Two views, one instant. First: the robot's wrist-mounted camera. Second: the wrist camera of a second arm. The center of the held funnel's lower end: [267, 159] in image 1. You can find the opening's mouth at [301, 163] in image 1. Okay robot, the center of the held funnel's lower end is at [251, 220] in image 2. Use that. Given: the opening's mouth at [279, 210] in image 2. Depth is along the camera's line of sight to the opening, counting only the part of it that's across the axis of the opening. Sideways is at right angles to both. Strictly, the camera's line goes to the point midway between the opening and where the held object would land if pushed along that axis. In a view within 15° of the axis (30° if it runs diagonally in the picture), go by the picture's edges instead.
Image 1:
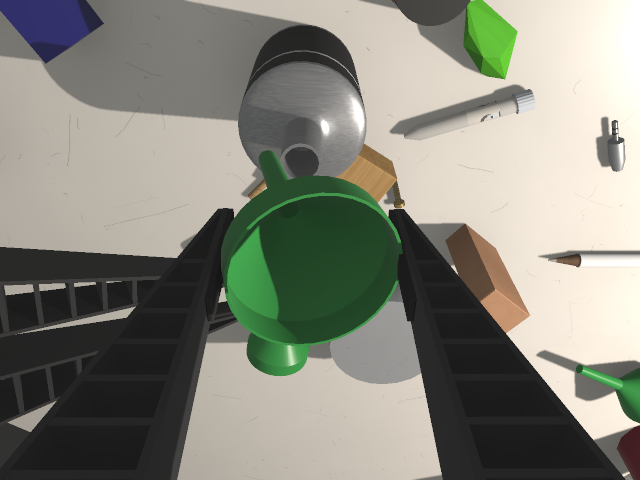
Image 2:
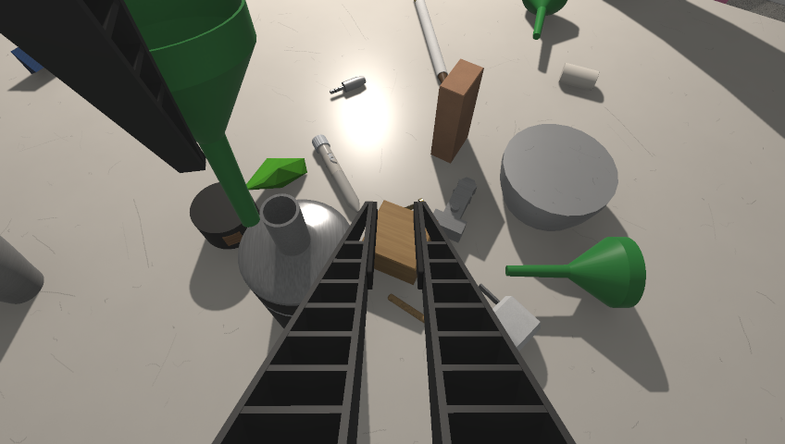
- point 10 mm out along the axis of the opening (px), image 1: [300, 174]
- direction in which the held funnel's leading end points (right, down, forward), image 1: [-0.24, -0.50, 0.83]
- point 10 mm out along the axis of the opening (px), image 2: [274, 197]
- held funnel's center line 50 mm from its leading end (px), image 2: [199, 112]
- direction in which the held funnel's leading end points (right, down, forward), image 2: [0.05, 0.66, 0.75]
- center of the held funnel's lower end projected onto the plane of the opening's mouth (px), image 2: [260, 237]
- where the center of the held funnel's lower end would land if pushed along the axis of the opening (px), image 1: [270, 144]
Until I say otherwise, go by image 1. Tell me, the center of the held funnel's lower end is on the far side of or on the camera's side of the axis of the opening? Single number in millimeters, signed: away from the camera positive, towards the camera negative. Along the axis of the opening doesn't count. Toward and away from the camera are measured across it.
-6.8
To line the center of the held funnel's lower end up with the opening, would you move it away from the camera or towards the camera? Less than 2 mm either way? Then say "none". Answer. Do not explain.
away
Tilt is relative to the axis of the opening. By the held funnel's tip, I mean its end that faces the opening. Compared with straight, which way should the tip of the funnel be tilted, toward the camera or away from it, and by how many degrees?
Toward the camera, 4°
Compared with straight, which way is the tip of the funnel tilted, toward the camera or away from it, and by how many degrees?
Away from the camera, 4°
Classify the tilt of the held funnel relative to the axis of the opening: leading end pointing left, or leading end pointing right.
left
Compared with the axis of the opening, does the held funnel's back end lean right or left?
right
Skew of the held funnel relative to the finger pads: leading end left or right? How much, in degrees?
left, 13 degrees
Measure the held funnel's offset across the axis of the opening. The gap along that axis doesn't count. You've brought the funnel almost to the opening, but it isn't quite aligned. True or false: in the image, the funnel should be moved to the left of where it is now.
False
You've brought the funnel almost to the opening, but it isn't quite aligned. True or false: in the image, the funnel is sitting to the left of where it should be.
True
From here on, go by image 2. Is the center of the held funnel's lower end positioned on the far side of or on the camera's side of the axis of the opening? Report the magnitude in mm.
camera's side, 8.5 mm
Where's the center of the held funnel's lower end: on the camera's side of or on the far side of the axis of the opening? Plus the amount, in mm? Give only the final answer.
camera's side, 8.5 mm
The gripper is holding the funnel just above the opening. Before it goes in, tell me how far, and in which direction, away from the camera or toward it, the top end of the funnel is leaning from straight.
13 degrees, away from the camera
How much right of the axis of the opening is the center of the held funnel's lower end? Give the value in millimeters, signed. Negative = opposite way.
-12.3
